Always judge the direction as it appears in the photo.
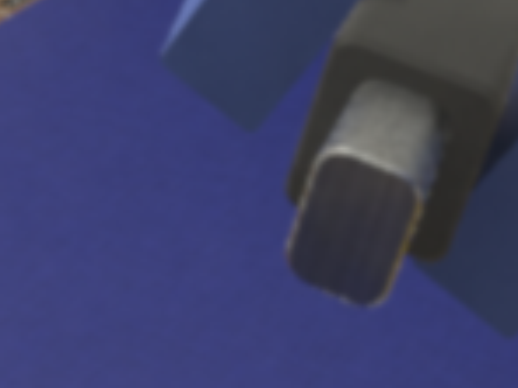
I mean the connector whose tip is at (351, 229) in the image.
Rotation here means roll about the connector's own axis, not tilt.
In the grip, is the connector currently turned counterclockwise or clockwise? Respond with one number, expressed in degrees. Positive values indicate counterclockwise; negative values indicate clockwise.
18

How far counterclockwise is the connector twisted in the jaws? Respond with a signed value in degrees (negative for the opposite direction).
18

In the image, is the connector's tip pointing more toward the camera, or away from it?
Toward
